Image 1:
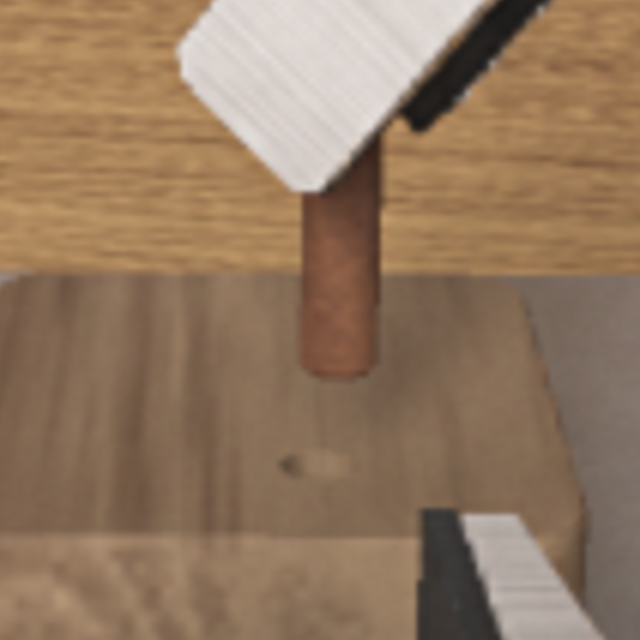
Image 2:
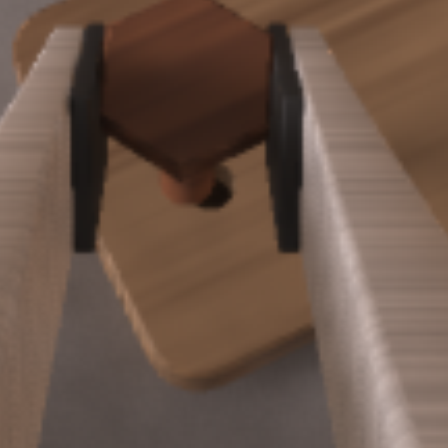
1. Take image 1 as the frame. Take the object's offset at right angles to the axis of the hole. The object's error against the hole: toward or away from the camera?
Toward
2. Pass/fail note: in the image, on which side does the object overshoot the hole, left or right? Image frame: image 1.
Right
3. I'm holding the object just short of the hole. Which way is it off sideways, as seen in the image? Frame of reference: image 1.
Right.
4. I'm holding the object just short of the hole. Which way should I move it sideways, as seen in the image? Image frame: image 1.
Left.
